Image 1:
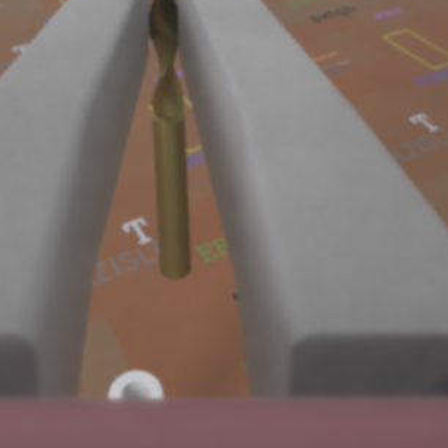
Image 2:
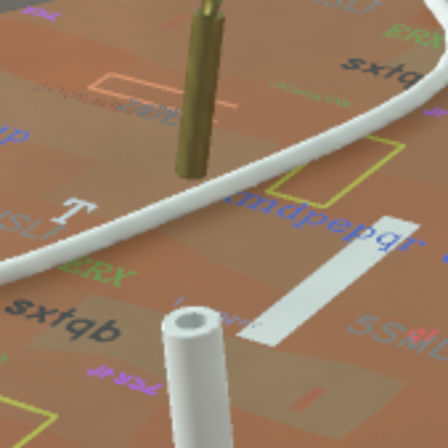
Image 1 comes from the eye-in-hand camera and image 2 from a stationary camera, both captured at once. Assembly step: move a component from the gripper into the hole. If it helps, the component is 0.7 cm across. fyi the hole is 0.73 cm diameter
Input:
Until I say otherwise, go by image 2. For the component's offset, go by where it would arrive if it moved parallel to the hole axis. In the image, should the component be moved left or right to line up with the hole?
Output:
Left
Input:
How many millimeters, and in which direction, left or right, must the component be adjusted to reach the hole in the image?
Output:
3.0 mm, left
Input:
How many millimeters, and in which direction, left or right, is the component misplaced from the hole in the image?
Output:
3.0 mm, right
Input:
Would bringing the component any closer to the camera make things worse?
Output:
Yes
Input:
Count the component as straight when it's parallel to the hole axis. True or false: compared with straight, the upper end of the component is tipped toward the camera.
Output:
False
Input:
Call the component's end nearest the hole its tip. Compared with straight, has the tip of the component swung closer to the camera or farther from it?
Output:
closer
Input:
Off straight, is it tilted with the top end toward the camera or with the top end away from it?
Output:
Top away
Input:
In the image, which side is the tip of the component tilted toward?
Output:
Left
